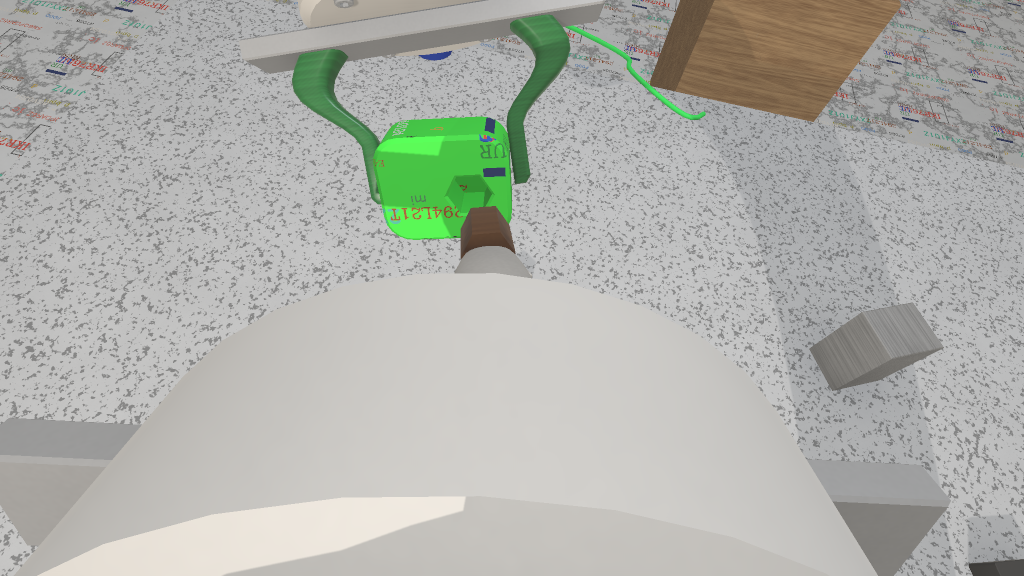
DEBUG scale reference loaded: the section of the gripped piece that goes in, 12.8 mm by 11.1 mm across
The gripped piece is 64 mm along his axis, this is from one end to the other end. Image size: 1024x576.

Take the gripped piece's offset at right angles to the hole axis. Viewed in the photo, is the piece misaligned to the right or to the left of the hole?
Right
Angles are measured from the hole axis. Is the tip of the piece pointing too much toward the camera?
No
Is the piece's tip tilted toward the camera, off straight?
No.
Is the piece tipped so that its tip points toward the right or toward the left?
Its tip points toward the left.
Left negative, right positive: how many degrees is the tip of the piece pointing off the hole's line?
-4°
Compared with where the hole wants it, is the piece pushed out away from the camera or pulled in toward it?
Pulled in
